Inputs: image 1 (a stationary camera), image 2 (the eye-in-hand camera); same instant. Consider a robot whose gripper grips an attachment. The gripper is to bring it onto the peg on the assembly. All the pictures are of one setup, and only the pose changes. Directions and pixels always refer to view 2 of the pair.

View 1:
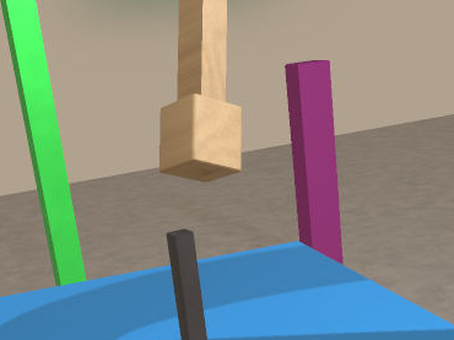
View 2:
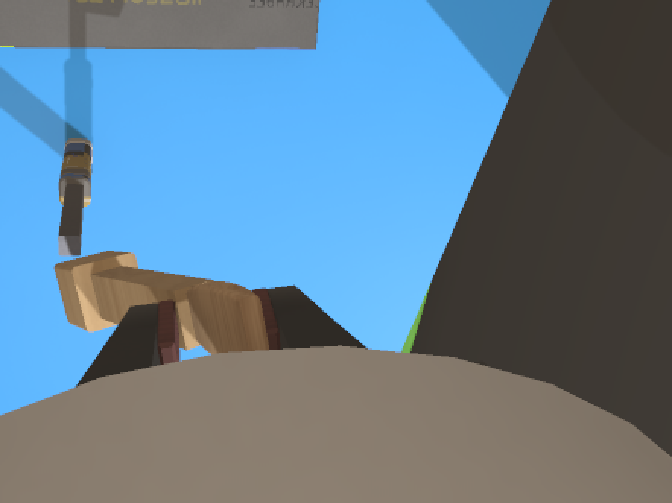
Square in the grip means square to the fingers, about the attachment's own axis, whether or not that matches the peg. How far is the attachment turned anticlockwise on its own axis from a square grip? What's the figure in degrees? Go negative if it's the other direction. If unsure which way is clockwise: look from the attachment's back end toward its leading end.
4

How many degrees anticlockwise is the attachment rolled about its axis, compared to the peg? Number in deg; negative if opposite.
10

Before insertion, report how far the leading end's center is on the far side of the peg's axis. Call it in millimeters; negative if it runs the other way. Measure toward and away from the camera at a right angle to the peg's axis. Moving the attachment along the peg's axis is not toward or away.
4.4
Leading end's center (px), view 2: x=90, y=286
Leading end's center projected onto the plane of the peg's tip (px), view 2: x=90, y=264
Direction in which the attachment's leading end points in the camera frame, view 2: [-0.48, -0.12, 0.87]

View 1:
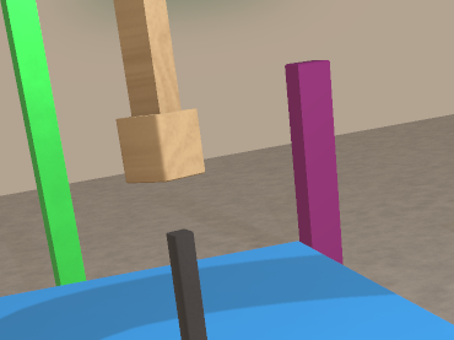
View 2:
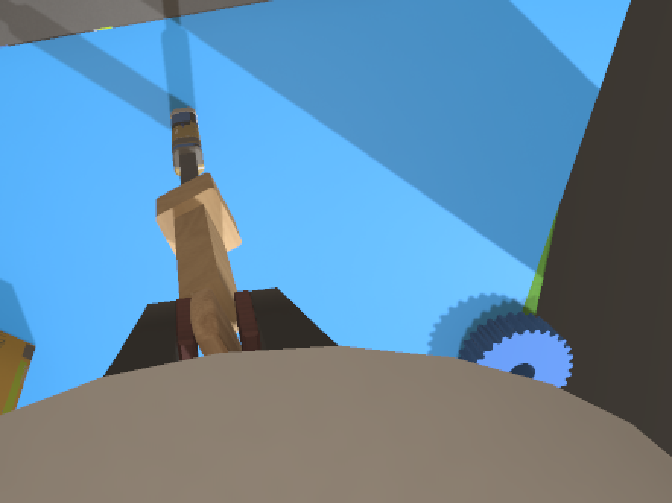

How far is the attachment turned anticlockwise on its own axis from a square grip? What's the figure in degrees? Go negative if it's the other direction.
20

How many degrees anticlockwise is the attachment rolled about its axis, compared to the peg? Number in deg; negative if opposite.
20

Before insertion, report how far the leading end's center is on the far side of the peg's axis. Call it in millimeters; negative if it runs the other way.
-5.3
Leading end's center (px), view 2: x=195, y=211
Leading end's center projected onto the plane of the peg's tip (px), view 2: x=193, y=194
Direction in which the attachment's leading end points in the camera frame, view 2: [-0.09, -0.43, 0.90]

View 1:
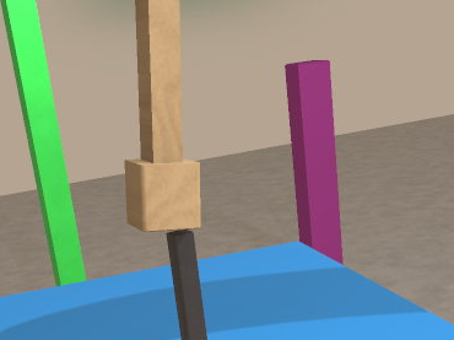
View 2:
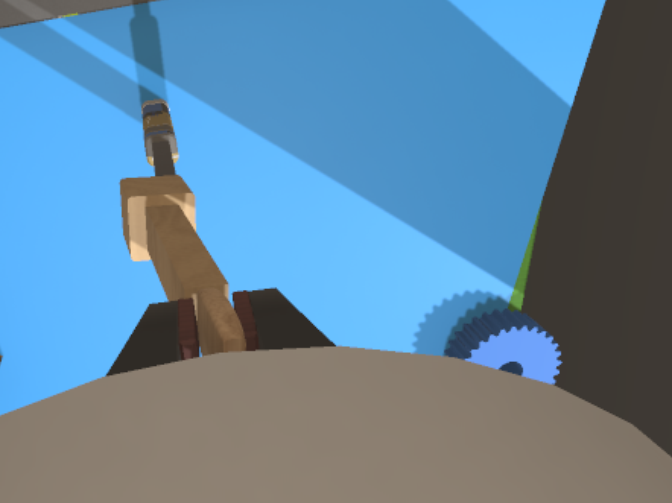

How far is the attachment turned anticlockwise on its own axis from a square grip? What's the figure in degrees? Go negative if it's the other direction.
-6

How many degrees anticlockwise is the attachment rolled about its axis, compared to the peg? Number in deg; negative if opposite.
-7

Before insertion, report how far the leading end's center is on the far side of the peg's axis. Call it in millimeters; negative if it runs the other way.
0.6
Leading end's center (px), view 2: x=152, y=206
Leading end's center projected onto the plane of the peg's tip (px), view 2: x=151, y=203
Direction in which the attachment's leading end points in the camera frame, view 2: [-0.25, -0.44, 0.86]
